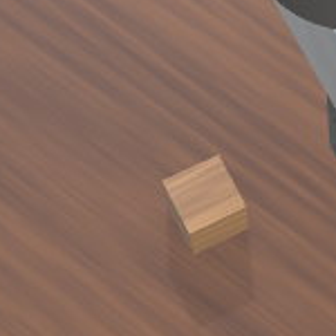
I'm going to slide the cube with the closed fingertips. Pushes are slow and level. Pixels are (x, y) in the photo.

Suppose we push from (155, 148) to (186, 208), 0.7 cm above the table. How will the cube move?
It slides, and turns counterclockwise by about 20° (seen from above).
